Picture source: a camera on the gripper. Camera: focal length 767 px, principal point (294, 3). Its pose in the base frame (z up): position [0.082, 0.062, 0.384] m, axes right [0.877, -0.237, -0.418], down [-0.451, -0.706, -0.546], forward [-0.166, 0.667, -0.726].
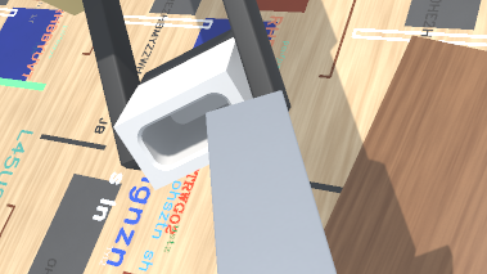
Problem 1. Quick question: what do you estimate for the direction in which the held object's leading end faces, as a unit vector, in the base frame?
[-0.14, 0.88, -0.45]
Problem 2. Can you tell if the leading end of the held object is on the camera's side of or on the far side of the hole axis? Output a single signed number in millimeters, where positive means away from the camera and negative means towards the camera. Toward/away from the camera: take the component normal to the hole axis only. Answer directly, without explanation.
-10.7
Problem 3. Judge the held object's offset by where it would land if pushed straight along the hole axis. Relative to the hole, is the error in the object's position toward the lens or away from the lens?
Toward the lens
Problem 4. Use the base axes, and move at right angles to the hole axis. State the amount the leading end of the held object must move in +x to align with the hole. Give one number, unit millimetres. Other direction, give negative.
-14.2
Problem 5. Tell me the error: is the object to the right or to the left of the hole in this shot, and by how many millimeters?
To the right, 9.5 millimeters
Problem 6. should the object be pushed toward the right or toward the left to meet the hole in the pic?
toward the left
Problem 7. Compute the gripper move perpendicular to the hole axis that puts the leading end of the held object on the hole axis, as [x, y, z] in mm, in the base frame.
[-14.2, -0.4, -0.6]
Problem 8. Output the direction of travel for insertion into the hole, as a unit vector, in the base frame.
[0.00, 0.83, -0.55]
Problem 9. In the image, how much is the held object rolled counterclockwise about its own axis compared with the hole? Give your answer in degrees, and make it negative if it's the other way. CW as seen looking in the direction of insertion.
-14
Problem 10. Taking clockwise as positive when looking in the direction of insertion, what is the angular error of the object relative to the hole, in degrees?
14°
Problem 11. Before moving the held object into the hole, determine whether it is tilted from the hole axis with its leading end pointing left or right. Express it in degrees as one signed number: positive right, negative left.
-10
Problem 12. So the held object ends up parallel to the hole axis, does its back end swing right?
No
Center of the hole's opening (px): (189, 132)
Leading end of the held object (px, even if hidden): (246, 110)
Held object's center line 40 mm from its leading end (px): (270, 238)
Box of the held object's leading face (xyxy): [208, 90, 285, 130]
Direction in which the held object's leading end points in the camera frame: [-0.14, -0.32, 0.94]
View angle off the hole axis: 28 degrees
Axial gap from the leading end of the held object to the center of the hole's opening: 5.8 mm
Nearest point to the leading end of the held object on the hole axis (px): (184, 145)
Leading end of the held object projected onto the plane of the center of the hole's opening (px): (249, 98)
